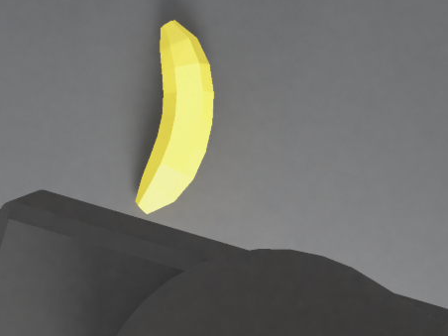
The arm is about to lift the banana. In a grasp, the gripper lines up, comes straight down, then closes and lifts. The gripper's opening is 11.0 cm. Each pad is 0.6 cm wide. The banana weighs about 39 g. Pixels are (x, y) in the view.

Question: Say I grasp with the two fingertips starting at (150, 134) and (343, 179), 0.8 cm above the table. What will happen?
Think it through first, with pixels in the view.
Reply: Way in: clear.
The fingers overlap it by 1.6 cm from their tips.
Width at the pads: 3.1 cm
Once gripped, the pads press on it about 10° from head-on.
Weight: about 39 g
Center of mass: (179, 118), 1.4 cm horizontally from the middle of where it's gripped
The pads can hold that.
Answer: It's held firmly, and lifts cleanly.
